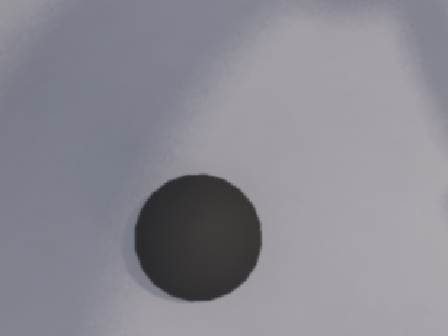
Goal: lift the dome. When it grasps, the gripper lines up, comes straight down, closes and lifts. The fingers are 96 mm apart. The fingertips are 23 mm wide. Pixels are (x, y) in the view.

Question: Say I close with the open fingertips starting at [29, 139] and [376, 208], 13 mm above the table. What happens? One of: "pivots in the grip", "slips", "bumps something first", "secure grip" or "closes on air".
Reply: slips
